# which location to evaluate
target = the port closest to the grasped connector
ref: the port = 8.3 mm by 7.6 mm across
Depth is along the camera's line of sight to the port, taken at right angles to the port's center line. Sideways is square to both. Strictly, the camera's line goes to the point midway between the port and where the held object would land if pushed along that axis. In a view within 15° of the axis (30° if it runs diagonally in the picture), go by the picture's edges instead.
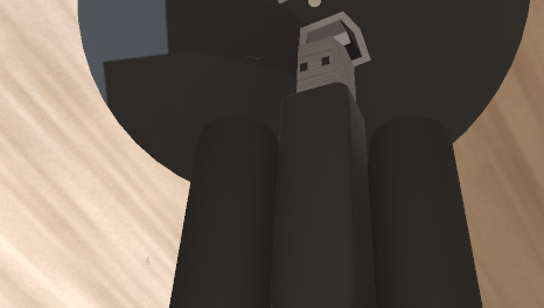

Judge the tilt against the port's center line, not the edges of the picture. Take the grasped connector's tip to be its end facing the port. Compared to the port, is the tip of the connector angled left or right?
Right.

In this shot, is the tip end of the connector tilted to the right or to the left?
It's tilted to the right.

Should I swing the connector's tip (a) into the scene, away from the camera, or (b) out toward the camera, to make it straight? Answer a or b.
a

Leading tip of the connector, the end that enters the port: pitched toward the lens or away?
Toward the lens

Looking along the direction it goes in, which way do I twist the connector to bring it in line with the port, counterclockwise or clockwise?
Twist it 3° clockwise.

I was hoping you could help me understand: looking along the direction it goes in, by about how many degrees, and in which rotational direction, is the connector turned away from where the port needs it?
3° counterclockwise

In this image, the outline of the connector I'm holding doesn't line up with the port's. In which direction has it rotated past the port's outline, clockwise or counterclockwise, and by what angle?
Counterclockwise, 3°.

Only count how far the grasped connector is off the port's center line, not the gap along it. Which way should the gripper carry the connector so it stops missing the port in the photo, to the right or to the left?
It should carry it to the right.
